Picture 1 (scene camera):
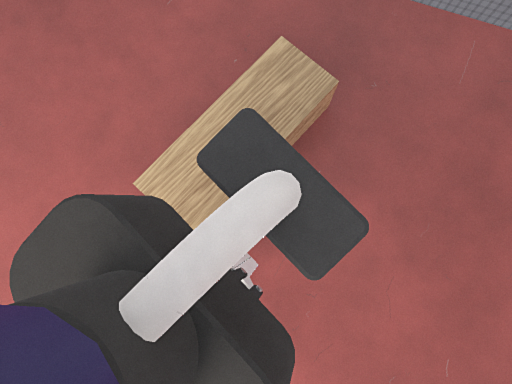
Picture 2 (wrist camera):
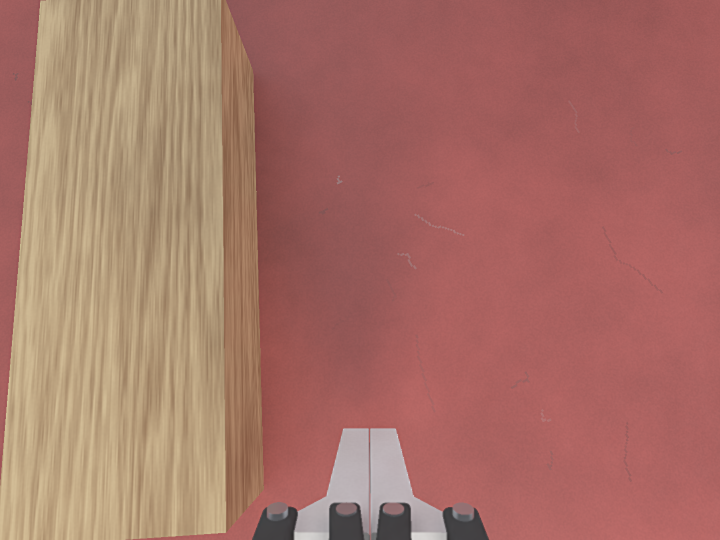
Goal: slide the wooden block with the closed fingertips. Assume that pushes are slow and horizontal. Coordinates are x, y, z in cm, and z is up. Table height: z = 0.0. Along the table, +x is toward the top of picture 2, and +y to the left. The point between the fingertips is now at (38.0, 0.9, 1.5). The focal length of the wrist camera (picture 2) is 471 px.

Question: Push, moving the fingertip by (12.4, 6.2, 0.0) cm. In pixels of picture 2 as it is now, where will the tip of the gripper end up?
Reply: (205, 100)

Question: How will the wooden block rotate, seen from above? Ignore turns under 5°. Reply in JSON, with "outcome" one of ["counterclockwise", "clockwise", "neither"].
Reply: {"outcome": "counterclockwise"}
